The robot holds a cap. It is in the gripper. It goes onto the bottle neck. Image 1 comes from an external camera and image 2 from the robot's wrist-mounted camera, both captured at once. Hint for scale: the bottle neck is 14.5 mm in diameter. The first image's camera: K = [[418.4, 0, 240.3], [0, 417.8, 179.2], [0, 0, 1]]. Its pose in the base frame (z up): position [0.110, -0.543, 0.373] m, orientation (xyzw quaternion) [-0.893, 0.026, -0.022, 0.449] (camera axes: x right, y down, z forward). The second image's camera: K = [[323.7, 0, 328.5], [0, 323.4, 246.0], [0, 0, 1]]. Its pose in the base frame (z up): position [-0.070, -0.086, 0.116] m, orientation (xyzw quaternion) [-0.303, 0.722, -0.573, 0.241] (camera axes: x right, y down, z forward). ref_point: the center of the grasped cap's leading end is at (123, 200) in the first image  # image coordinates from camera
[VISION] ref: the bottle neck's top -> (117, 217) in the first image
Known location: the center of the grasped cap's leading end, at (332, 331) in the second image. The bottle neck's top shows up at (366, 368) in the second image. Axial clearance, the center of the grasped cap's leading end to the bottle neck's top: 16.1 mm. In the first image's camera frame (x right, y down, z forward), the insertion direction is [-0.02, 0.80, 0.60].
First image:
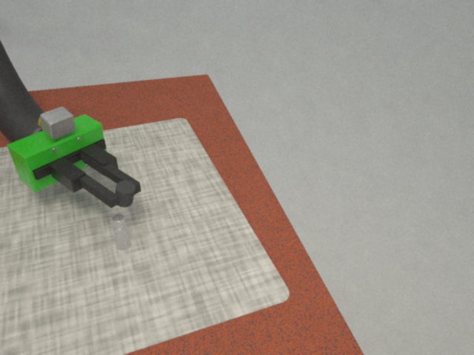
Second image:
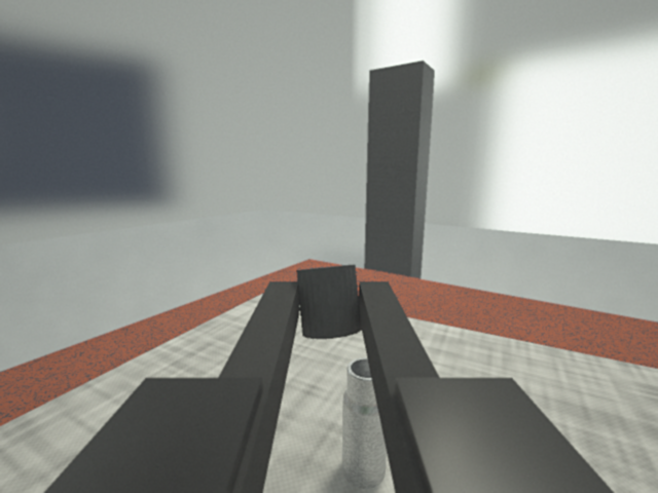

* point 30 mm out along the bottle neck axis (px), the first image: (113, 197)
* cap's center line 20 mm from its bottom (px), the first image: (125, 188)
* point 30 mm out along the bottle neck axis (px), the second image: (368, 291)
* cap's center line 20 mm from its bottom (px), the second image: (326, 275)
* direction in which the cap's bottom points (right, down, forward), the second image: [0.10, 0.99, -0.05]
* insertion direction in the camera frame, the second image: [0.00, 0.97, 0.23]
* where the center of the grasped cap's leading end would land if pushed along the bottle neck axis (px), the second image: (331, 372)
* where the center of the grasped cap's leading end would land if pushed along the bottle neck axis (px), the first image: (125, 211)
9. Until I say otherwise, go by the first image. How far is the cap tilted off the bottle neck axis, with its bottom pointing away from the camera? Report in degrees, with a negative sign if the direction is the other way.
+11
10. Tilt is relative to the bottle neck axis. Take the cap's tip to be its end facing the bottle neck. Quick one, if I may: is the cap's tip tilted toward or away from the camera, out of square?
Away
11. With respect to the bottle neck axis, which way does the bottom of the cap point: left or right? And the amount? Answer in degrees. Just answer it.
left, 13 degrees
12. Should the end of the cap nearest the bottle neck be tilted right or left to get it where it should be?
right
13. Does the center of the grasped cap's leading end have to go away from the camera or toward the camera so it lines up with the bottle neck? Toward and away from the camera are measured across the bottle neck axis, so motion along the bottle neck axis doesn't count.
toward
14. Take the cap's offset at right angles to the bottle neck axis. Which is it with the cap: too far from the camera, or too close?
Too far from the camera, 9 mm.
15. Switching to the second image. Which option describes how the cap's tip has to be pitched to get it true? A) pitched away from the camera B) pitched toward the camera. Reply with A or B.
A
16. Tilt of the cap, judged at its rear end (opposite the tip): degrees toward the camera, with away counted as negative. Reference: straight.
-15°
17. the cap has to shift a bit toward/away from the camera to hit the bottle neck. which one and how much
away, 3 mm
